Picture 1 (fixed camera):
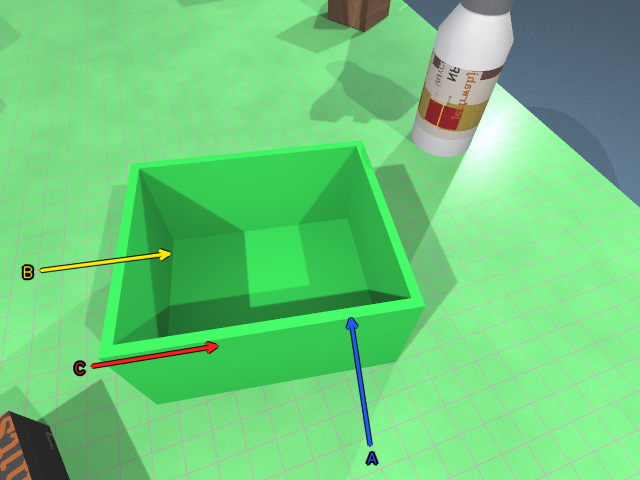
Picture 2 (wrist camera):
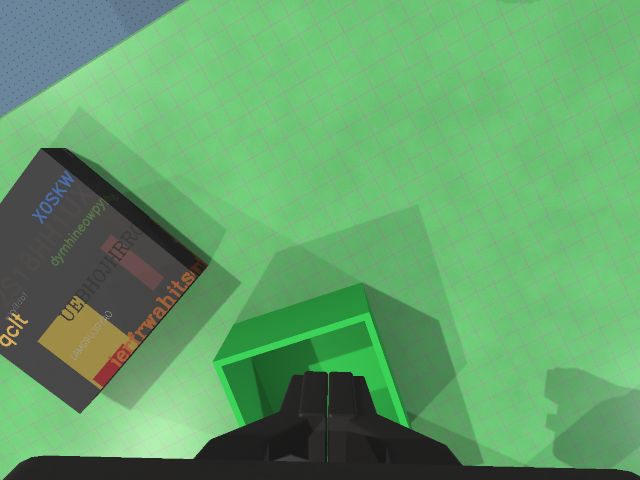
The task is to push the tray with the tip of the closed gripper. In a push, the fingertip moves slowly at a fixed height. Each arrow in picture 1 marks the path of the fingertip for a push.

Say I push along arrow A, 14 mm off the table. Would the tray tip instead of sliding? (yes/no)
no
